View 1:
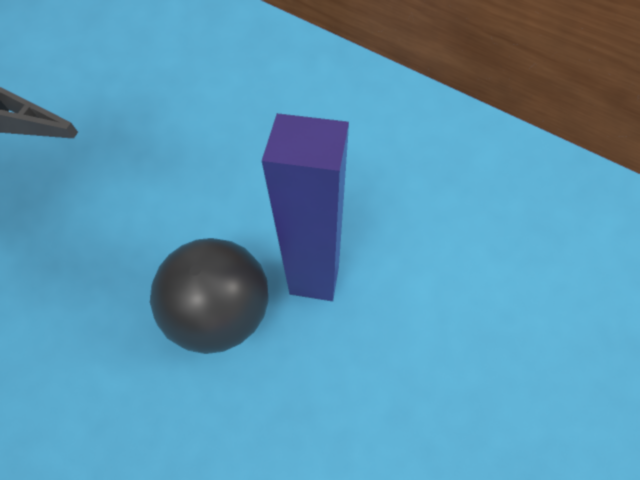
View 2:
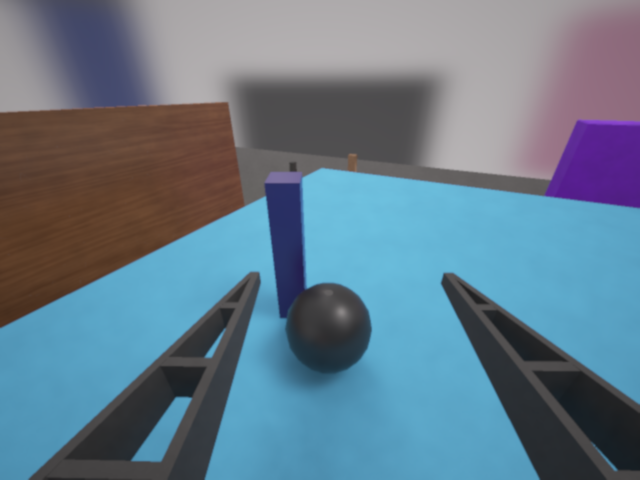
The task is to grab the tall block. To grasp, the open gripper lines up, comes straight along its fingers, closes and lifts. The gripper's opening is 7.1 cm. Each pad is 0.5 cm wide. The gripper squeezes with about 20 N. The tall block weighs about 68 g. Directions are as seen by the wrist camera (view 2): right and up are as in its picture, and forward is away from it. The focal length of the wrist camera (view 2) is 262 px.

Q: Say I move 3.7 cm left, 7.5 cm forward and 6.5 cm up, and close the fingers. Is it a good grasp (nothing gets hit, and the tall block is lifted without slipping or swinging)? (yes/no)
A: no
